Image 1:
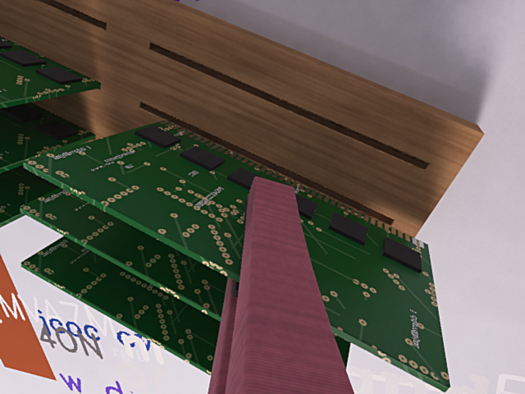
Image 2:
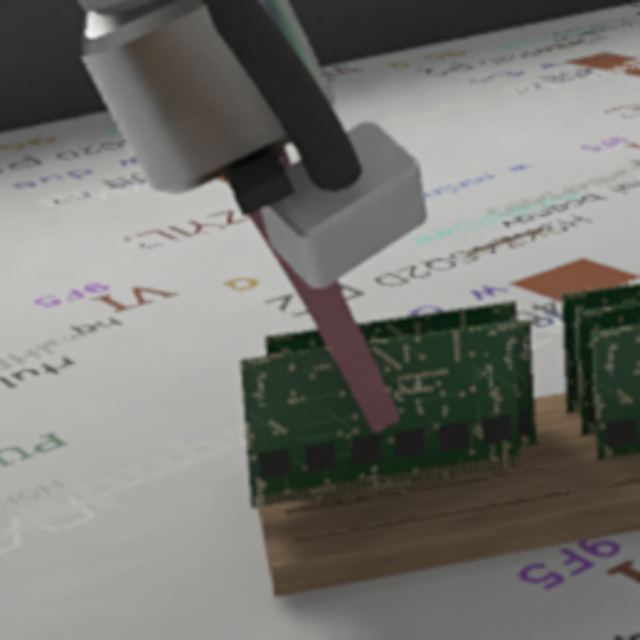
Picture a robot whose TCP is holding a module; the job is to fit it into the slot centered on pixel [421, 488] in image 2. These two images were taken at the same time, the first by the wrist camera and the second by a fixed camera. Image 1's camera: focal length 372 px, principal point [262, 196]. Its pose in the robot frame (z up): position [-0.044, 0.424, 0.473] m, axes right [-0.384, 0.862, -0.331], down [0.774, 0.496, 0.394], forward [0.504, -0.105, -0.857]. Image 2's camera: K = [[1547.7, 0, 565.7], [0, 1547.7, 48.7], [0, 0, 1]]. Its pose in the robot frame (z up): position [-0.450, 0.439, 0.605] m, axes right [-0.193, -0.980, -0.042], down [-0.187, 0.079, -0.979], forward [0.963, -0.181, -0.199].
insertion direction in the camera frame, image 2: [0.04, 0.98, 0.20]
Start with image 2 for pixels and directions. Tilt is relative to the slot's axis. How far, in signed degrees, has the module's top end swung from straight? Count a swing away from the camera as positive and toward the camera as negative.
-3°
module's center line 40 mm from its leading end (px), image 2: [381, 369]
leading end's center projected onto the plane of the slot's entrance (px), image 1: [290, 177]
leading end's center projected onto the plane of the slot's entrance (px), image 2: [388, 493]
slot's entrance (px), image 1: [259, 160]
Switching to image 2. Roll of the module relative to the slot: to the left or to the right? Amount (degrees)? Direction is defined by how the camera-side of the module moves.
0°
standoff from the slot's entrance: 3 mm
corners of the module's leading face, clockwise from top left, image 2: [257, 505], [511, 464], [513, 466], [257, 508]
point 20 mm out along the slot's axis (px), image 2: [417, 429]
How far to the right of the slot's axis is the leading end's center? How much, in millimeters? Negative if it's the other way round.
-11
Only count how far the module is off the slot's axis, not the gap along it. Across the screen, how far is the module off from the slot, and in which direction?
11 mm to the left
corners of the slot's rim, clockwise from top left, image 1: [145, 104], [388, 217], [385, 222], [144, 109]
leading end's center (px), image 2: [387, 485]
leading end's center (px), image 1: [287, 180]
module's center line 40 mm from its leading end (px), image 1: [234, 241]
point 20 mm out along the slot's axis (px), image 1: [232, 184]
